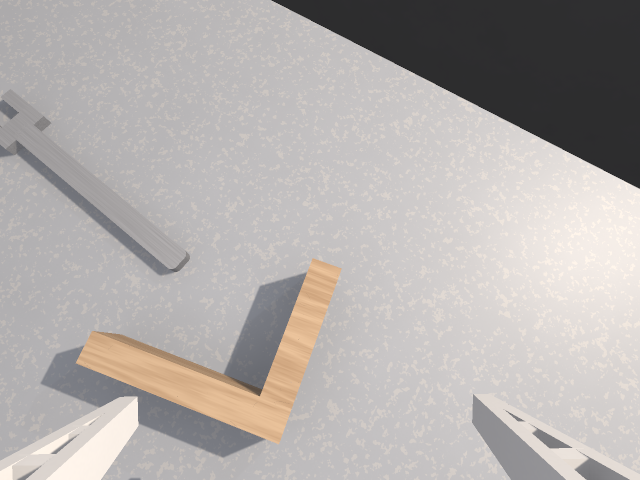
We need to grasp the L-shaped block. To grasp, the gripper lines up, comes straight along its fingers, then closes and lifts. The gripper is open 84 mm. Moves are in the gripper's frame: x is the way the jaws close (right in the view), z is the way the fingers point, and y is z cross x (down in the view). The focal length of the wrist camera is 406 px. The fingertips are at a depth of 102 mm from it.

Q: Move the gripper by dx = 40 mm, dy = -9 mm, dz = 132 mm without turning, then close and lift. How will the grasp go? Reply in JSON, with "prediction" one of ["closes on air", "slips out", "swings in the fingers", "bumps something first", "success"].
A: {"prediction": "bumps something first"}

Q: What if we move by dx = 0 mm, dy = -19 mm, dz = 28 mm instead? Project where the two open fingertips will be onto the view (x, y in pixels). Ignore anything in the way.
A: (173, 307) and (438, 307)

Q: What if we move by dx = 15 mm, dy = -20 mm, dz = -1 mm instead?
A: (197, 331) and (538, 330)

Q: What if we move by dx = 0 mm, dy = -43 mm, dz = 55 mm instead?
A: (196, 228) and (417, 229)

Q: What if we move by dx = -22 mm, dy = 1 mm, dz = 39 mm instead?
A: (120, 358) and (364, 357)
